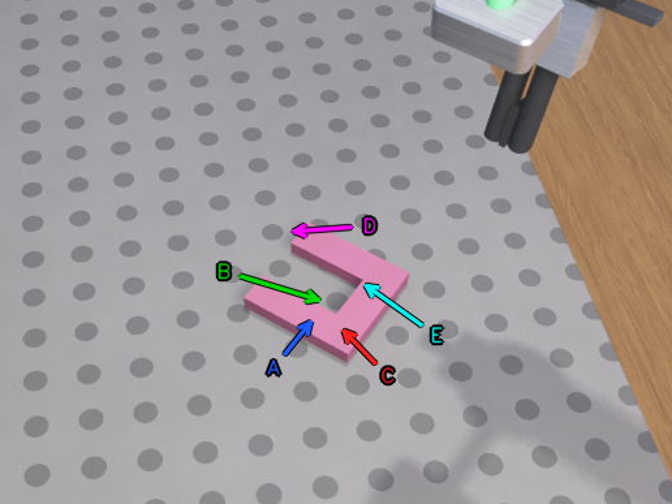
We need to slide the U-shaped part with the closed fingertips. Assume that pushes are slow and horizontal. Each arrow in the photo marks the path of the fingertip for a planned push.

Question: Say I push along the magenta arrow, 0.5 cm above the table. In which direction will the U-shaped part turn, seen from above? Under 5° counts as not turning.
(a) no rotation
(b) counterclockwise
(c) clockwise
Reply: b

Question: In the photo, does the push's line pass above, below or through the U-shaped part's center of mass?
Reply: Above it

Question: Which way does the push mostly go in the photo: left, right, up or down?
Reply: left
